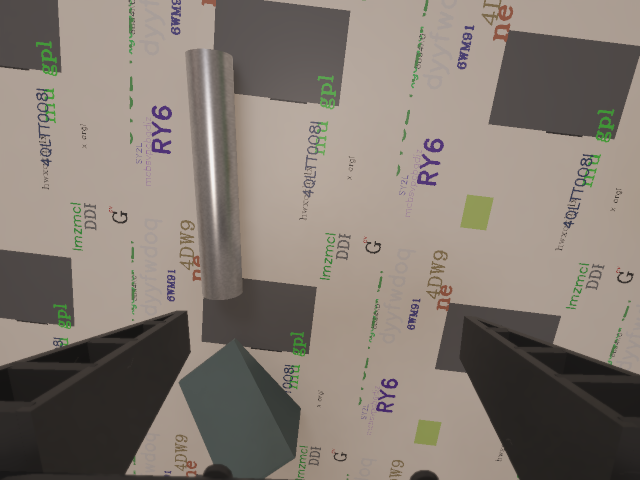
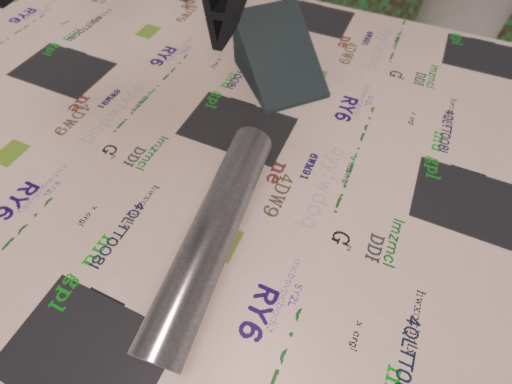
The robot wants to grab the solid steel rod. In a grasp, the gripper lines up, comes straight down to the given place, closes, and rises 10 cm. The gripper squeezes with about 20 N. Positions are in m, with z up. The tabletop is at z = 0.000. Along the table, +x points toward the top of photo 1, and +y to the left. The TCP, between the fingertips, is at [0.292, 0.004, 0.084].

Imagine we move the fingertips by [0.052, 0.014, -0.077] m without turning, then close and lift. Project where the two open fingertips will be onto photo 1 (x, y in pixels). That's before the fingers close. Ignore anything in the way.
[210, 181] and [394, 183]

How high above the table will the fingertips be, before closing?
0.007 m

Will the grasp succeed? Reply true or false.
false
